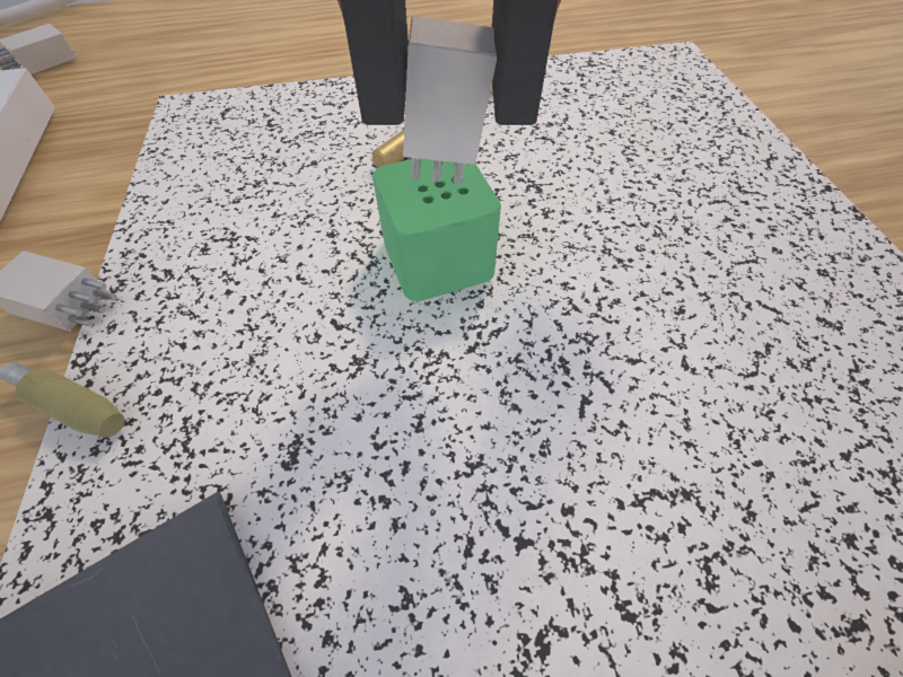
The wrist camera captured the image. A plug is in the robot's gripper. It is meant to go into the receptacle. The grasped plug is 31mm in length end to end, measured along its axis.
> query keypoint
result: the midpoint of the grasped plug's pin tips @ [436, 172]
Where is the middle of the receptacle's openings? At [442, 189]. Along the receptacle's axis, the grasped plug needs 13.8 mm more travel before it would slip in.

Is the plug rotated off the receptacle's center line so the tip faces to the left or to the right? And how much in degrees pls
8° left
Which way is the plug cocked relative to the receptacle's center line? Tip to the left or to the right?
Left
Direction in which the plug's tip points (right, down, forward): [-0.13, 0.55, 0.82]
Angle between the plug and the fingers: 8°
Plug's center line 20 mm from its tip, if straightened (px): [432, 90]
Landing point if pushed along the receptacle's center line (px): [438, 216]
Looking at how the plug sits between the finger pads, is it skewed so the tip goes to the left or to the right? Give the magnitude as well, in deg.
7° left
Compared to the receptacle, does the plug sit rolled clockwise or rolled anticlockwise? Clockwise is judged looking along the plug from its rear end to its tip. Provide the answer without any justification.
Clockwise
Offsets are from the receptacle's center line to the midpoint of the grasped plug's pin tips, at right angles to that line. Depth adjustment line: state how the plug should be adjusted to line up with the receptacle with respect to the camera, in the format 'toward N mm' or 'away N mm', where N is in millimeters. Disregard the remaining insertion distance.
away 11 mm
